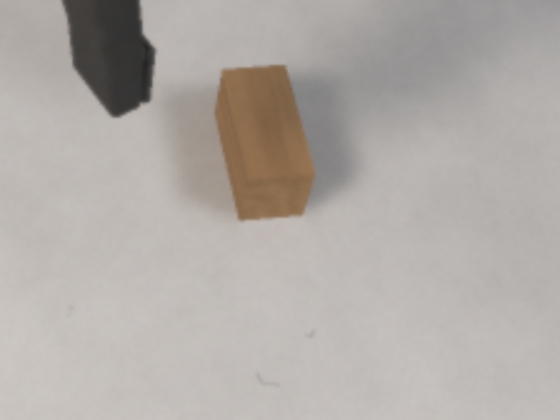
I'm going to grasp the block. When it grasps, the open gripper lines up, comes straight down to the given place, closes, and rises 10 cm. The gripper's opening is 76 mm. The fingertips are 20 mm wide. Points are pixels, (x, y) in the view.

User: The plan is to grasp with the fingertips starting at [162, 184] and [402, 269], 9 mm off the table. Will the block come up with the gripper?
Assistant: No
